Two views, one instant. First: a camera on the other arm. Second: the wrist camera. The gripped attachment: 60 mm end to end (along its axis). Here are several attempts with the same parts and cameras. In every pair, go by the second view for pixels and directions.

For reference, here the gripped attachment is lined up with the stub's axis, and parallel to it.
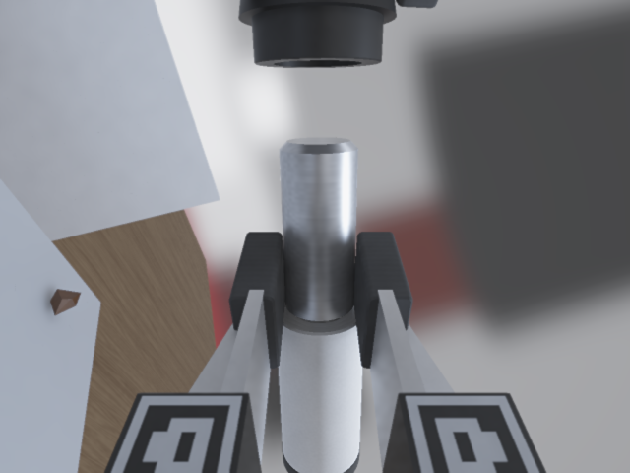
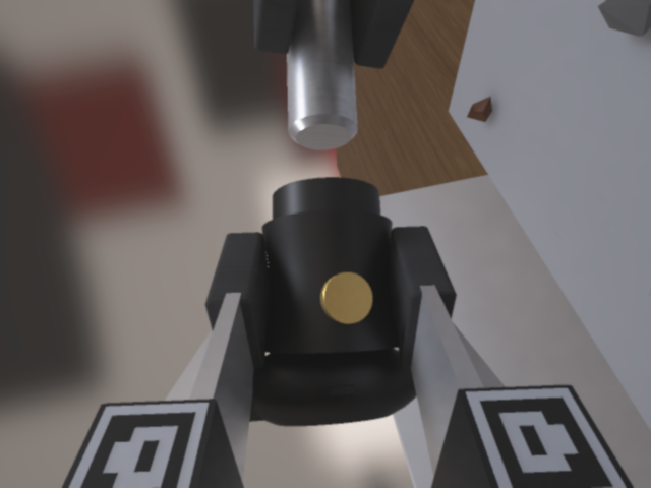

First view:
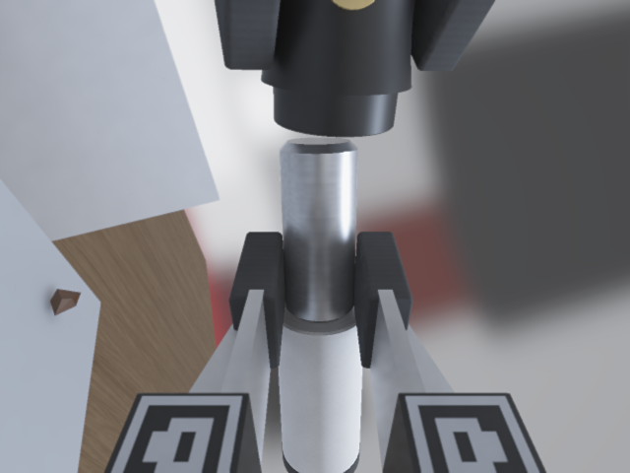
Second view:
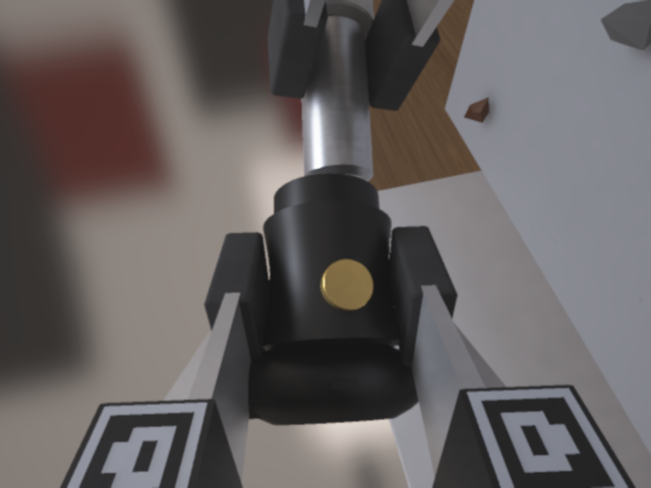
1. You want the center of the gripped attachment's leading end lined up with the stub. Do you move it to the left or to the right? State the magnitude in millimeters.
4 mm right
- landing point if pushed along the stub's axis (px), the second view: [325, 183]

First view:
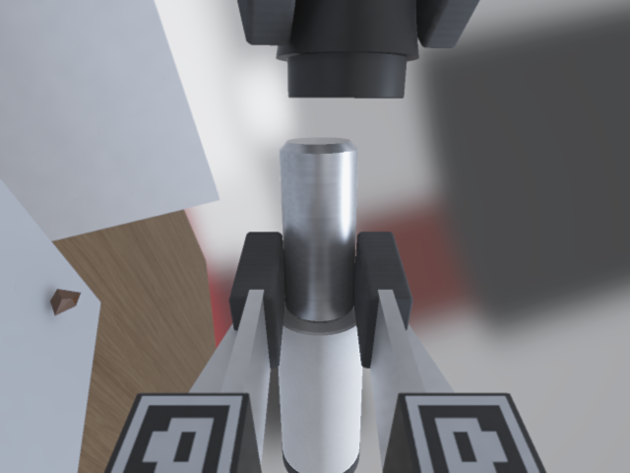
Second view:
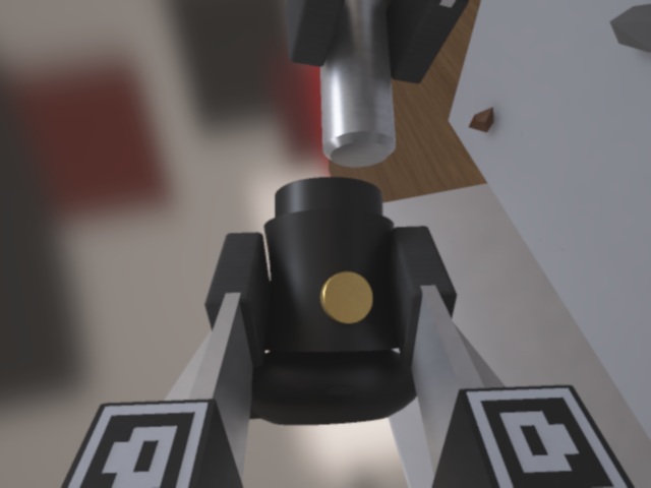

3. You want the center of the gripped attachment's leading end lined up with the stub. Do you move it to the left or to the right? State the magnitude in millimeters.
9 mm right
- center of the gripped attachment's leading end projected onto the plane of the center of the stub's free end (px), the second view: [327, 163]

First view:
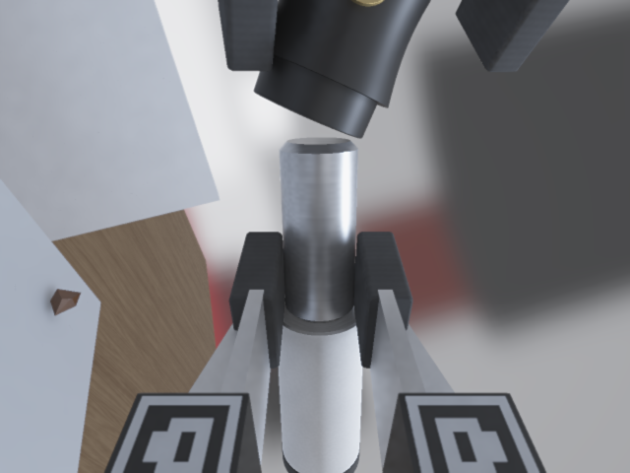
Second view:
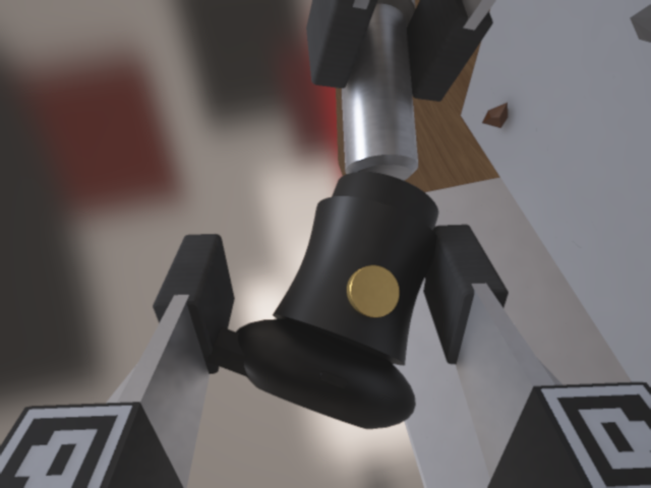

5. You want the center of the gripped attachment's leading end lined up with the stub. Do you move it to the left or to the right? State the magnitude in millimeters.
1 mm left
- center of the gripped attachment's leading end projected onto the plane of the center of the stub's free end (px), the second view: [385, 180]

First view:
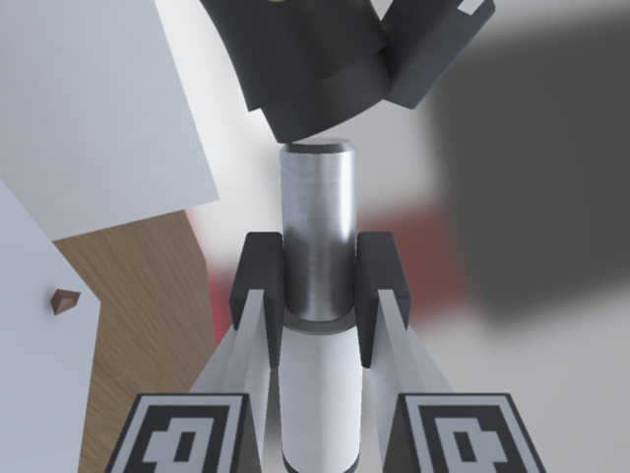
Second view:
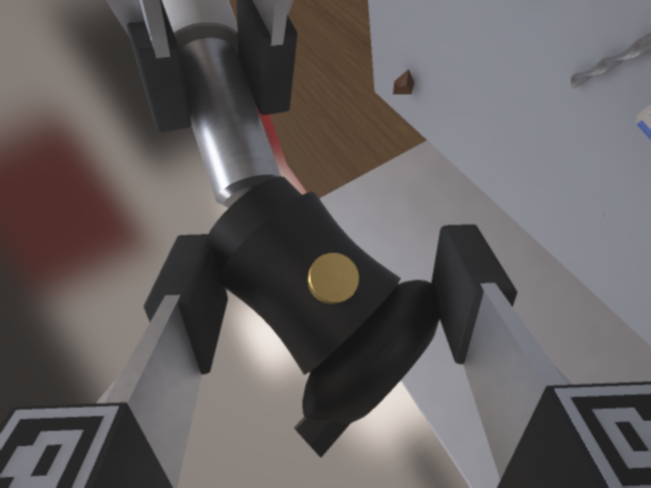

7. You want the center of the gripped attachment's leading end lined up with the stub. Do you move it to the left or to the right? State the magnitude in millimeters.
3 mm right
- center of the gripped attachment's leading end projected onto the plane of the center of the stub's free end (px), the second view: [240, 195]
